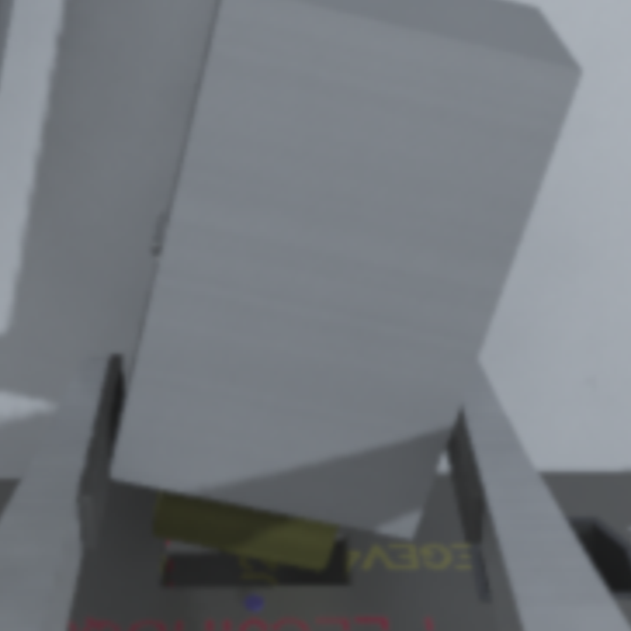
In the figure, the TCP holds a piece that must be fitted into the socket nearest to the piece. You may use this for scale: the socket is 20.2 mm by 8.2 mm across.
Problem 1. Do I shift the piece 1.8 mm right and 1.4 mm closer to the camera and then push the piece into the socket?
No. Swing the piece's rear end 15° left, pivoting on its tip. Then make that move, and push it straight in.

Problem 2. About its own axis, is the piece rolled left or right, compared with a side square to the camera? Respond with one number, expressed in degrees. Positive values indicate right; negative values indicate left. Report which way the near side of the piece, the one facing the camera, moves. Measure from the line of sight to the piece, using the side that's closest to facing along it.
9

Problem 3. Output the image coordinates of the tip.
[238, 533]

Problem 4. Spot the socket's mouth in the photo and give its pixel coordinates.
[254, 559]

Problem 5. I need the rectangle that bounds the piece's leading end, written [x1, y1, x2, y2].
[154, 497, 319, 570]

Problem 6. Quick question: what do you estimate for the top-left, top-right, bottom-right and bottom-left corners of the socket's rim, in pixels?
[166, 537], [344, 535], [348, 583], [160, 585]

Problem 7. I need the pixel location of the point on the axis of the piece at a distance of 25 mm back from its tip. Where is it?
[294, 343]

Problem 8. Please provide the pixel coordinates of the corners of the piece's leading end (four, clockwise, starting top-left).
[159, 497], [317, 529], [319, 570], [154, 537]

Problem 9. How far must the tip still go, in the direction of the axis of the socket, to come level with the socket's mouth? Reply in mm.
2.5 mm

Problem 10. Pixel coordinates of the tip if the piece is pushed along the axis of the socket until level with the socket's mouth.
[238, 552]
